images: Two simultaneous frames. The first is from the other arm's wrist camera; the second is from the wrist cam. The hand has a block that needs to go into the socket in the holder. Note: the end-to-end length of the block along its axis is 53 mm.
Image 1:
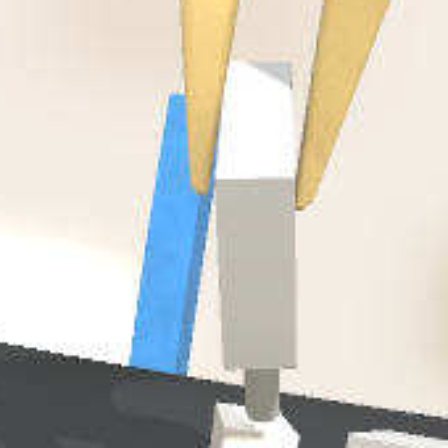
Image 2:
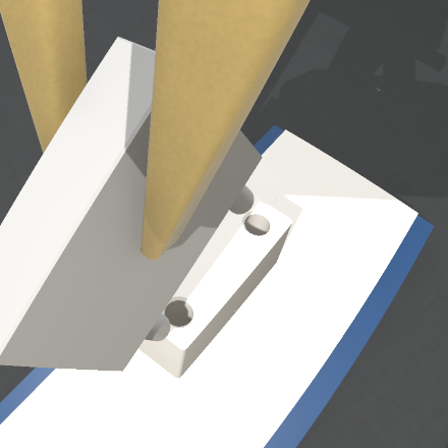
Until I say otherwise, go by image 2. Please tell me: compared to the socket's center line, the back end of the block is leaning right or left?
Left
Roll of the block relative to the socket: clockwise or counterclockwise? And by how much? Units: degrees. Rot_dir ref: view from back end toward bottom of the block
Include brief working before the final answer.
Across its bottom, its midline runs from [151, 338] to [248, 189]
Matched to the socket, that would run from [153, 340] to [245, 188]
So it's rolled about 2° clockwise
=> 2 deg clockwise
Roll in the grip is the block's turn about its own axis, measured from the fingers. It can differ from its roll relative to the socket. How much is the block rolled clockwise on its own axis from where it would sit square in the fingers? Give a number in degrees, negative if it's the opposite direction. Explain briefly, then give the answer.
Across its bottom, its midline runs from [151, 338] to [248, 189]
Square in the fingers, that would run from [150, 337] to [249, 190]
So it's rolled about 1° counterclockwise
=> -1
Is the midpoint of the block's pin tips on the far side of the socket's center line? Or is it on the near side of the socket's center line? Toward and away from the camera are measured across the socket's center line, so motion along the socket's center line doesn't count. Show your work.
Image 2: bottom at [200, 265], socket at [220, 265]
Image 1: bottom at [262, 362], socket at [253, 418]
Let g be the gap along the axis, d the offset away from image 2's camera, and s the offset to the right in image 2
s ≈ -4.8 mm
In image 2 it looks -1.1 mm out along the axis: 0.53 g + 0.85 d + 0.03 s = -1.1
In image 1 it looks 11.1 mm out along the axis: 0.99 g + 0.09 d + 0.05 s = 11.1
Solving: g = 12.3 mm, d = -8.8 mm
=> Near side
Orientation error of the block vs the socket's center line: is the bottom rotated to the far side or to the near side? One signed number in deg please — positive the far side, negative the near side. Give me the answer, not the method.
25
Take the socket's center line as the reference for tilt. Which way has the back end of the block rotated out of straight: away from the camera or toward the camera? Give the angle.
Toward the camera, 25°
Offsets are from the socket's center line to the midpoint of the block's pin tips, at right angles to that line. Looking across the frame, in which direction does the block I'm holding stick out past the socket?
To the left.
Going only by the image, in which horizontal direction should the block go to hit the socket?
Rightward
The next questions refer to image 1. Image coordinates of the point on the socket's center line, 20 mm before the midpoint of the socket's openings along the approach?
[266, 321]
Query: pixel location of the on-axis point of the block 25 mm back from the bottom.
[259, 252]
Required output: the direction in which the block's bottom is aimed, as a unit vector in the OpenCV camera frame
[-0.05, 0.89, 0.45]
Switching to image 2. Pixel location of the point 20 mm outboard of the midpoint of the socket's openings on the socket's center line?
[232, 217]
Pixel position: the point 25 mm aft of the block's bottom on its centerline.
[147, 239]
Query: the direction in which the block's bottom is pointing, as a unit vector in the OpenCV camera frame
[0.52, 0.17, 0.84]
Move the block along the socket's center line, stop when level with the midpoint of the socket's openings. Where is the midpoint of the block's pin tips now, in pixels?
[195, 291]
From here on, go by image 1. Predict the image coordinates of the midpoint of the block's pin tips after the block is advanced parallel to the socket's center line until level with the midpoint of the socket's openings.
[254, 423]
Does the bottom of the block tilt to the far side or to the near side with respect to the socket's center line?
Far side
